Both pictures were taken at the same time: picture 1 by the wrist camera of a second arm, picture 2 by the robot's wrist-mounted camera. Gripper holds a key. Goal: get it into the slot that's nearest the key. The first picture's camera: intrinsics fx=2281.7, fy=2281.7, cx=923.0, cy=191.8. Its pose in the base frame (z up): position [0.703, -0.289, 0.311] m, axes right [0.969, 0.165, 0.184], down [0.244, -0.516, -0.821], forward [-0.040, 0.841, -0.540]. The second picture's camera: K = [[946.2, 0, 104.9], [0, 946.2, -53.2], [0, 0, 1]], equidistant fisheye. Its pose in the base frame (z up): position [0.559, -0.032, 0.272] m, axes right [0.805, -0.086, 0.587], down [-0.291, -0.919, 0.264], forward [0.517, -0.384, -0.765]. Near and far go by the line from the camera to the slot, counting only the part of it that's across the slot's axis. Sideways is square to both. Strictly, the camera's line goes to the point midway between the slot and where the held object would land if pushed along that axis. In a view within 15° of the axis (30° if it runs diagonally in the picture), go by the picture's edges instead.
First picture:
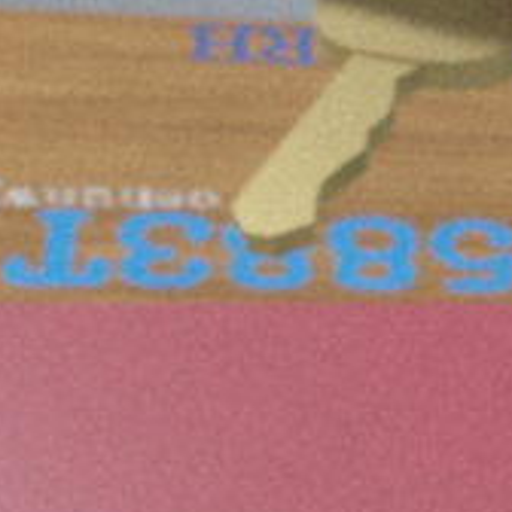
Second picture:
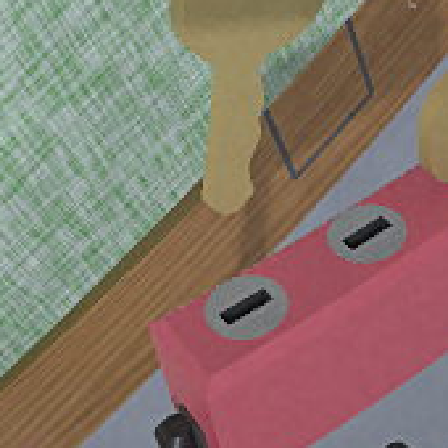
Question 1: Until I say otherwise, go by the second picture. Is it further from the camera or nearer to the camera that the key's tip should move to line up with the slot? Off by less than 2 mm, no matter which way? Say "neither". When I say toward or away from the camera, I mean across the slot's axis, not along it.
neither

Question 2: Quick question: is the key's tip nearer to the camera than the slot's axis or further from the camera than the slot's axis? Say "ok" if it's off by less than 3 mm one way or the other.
ok

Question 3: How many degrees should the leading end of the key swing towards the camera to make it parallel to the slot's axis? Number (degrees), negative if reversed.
-1.8

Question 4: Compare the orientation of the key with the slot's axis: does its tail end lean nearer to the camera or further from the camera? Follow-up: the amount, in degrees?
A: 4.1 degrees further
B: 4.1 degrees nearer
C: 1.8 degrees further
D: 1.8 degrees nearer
C

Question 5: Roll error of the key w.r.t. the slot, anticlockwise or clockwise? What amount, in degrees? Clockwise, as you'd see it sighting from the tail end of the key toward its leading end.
anticlockwise, 1.3 degrees
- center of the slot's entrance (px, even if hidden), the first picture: x=180, y=399
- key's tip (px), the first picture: x=260, y=245
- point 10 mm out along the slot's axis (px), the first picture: x=212, y=327
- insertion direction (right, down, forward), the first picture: [0.00, 0.54, -0.84]
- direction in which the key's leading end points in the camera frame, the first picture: [-0.24, 0.58, -0.78]
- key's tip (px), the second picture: x=227, y=208
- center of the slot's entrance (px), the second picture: x=246, y=306
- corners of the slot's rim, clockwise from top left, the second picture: x=218, y=314, x=263, y=288, x=273, y=299, x=228, y=325
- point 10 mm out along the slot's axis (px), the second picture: x=238, y=269
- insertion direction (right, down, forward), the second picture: [0.22, 0.86, 0.46]
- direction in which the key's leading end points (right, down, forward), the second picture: [-0.02, 0.90, 0.43]
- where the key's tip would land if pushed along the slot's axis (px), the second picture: x=246, y=302
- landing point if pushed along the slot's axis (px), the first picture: x=189, y=407

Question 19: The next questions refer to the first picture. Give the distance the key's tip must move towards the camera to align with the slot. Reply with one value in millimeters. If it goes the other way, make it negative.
0.4
